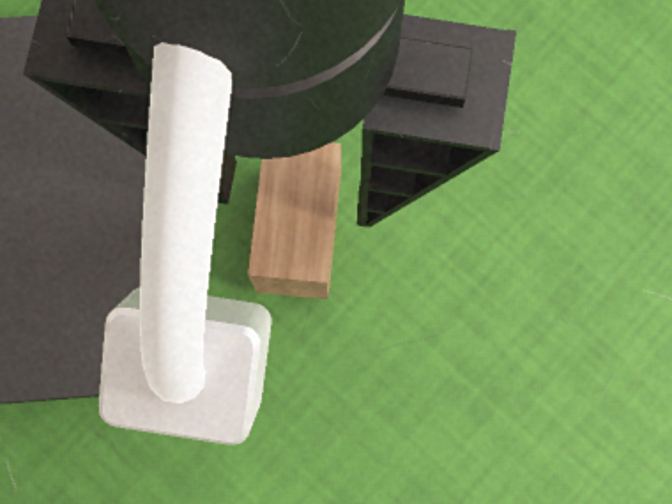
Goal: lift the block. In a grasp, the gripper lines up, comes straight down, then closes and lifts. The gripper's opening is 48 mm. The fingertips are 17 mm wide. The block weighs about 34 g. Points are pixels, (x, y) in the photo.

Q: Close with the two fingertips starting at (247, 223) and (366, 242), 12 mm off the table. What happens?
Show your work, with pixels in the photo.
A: Way in: clear.
The fingers overlap it by 24 mm from their tips.
Width at the pads: 29 mm
Once gripped, the pads press on it head-on.
Weight: about 34 g
Center of mass: (297, 220), 3 mm horizontally from the middle of where it's gripped
The pads can hold that.
Answer: It's held firmly, and lifts cleanly.
